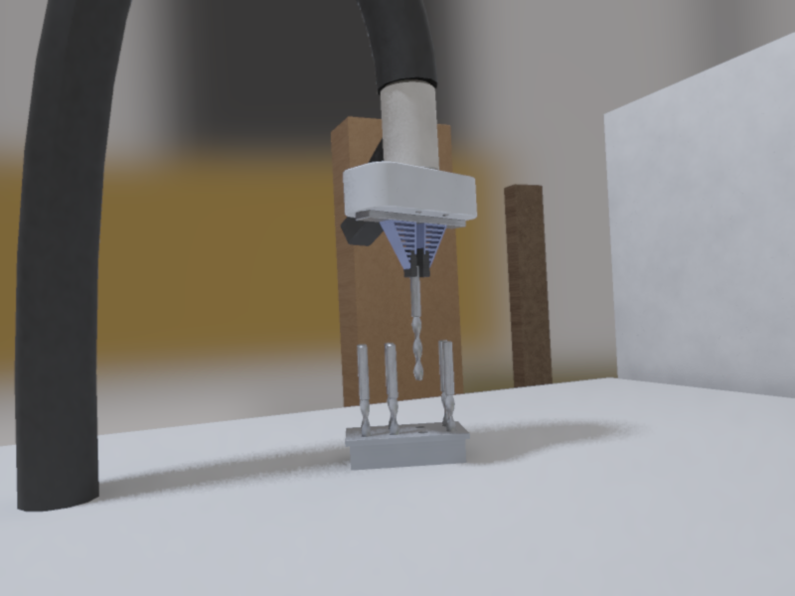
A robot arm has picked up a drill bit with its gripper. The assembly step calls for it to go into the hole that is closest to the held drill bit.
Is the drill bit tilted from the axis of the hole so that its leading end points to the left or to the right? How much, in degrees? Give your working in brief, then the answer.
Leading end at (418, 379)
50 mm back along its center line: (416, 320)
If it were straight, that would be at (416, 320)
The difference has a component of 0.5 px to the right
At about 1.18 px/mm, that's 0.5 / 1.18 = 0.4 mm
Its back end leans asin(0.4 / 50) = 0° that way
=> 0 degrees
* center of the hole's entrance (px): (420, 427)
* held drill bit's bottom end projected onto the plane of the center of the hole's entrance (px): (421, 427)
